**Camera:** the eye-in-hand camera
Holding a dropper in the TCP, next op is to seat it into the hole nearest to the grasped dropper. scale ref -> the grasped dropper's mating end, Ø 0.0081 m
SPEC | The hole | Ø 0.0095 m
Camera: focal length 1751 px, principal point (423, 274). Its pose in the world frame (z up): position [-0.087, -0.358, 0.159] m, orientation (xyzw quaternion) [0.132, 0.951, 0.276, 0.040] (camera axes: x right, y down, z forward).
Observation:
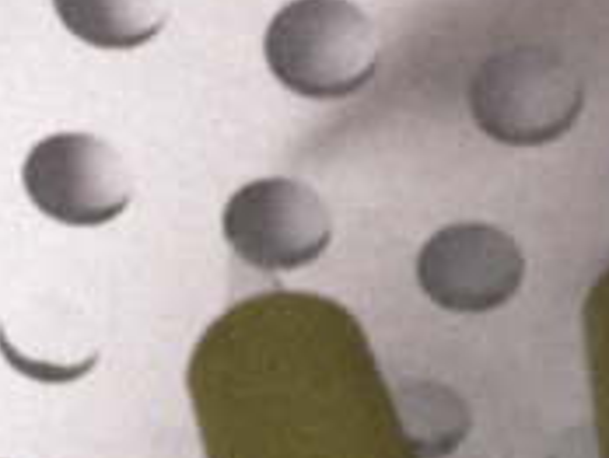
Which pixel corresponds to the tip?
(238, 245)
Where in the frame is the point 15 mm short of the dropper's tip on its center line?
(271, 345)
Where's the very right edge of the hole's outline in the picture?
(331, 233)
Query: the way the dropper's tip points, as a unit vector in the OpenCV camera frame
[-0.25, -0.52, 0.82]
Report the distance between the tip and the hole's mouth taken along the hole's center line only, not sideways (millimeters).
7.2
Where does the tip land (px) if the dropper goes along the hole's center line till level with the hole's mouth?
(246, 201)
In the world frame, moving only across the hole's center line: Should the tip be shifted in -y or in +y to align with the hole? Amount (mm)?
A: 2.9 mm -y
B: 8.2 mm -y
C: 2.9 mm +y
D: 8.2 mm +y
C
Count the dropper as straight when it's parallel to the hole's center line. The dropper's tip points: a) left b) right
a
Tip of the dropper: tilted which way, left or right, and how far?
14° to the left
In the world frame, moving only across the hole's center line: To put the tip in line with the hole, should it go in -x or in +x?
-x
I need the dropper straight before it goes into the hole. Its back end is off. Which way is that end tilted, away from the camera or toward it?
Toward the camera.
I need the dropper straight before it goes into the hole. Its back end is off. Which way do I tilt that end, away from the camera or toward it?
Away from the camera.
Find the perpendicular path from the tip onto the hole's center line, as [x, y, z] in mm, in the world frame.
[-1.8, 2.9, 0.0]
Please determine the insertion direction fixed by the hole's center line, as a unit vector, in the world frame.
[0.00, 0.00, -1.00]
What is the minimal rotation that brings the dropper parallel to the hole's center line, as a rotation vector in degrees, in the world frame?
[4, 14, 0]
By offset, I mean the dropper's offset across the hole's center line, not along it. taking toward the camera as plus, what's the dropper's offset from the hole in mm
+1.8 mm
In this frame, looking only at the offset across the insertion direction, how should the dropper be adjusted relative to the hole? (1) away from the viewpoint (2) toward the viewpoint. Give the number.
1
